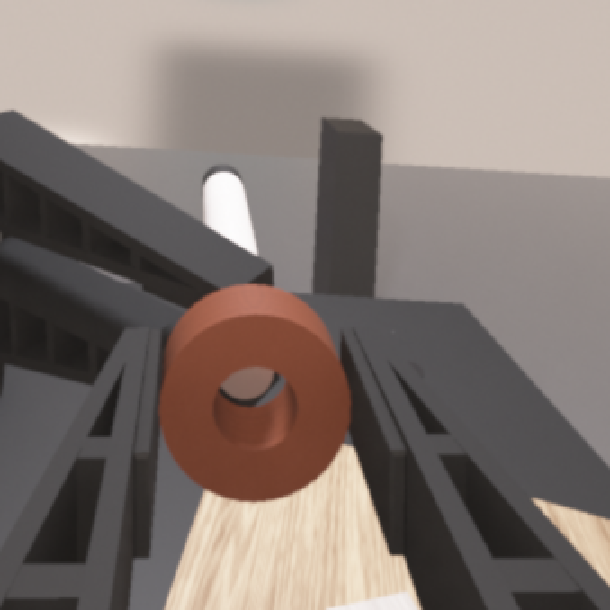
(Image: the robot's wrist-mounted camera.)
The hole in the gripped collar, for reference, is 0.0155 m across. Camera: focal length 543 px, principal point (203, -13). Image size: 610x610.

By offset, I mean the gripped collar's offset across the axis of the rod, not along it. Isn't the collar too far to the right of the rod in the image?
Yes

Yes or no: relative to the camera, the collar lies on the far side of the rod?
No

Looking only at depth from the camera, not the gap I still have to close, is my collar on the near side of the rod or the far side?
It's on the near side.

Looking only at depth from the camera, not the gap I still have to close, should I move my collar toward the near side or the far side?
Toward the far side.
